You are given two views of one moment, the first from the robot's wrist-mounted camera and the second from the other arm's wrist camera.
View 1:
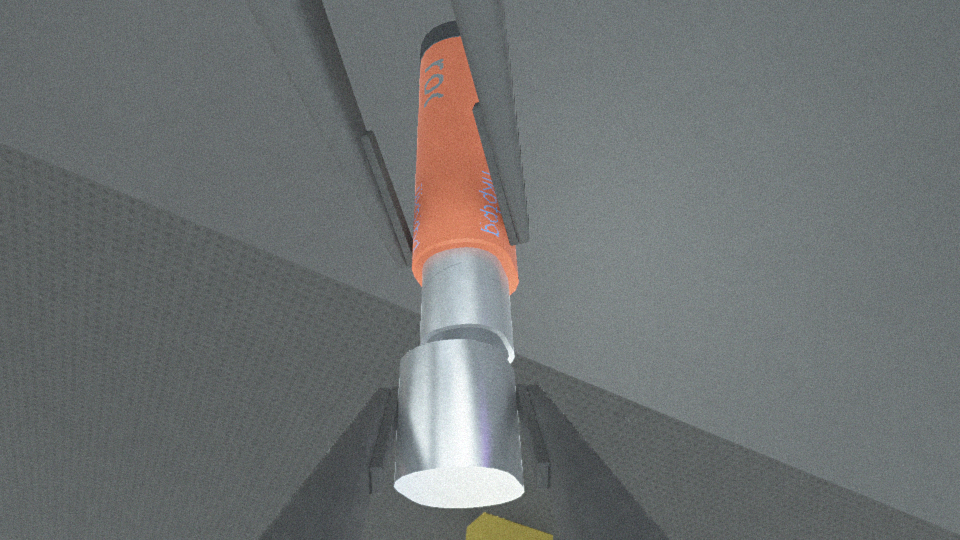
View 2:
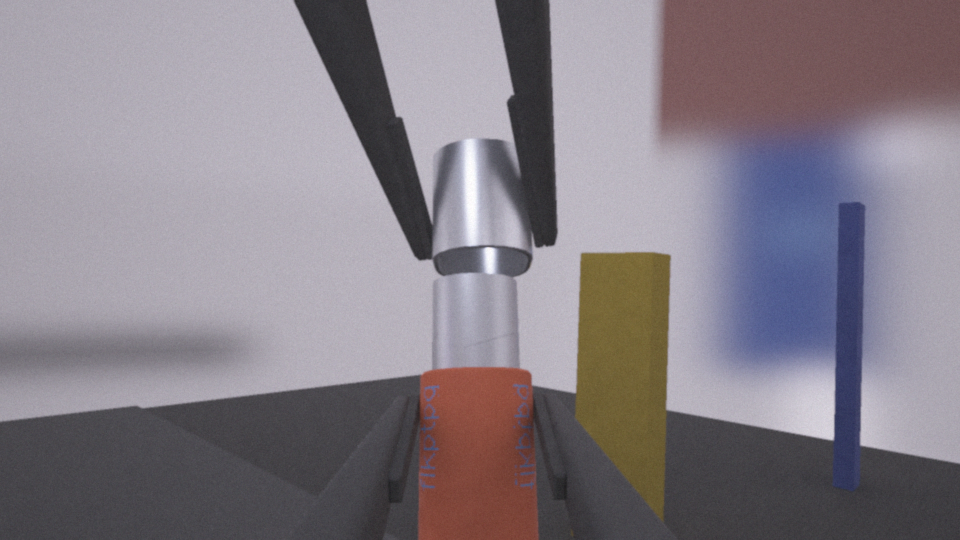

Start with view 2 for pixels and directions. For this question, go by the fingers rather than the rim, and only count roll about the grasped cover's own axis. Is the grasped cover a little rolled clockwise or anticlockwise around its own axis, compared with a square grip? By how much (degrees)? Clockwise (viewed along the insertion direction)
anticlockwise, 17.7 degrees
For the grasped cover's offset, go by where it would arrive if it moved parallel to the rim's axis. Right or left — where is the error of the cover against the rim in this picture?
Right
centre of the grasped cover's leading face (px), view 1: (458, 370)
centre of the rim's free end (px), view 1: (468, 351)
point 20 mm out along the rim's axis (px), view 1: (470, 442)
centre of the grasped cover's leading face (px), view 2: (482, 265)
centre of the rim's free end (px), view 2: (474, 287)
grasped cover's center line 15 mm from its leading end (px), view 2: (481, 203)
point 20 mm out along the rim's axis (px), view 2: (473, 205)
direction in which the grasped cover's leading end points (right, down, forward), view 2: [0.02, 0.96, -0.28]
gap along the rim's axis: 5 mm
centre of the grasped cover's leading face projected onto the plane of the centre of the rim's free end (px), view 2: (483, 285)
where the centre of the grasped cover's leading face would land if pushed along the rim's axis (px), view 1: (458, 350)
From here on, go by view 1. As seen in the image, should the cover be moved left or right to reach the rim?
Right
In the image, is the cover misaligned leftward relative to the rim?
Yes
